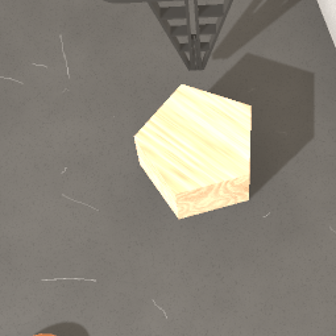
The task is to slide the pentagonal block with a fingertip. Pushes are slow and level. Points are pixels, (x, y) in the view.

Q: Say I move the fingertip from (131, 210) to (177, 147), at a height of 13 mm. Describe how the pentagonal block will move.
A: It slides, and turns clockwise by about 20° (seen from above).
